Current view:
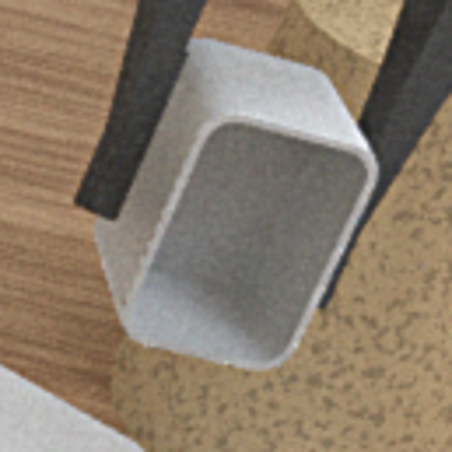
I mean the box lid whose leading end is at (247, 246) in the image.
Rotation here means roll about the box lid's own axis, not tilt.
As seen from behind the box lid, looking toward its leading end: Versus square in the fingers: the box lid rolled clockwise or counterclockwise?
clockwise
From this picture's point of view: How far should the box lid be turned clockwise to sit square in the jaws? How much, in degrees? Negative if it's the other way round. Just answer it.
7.3
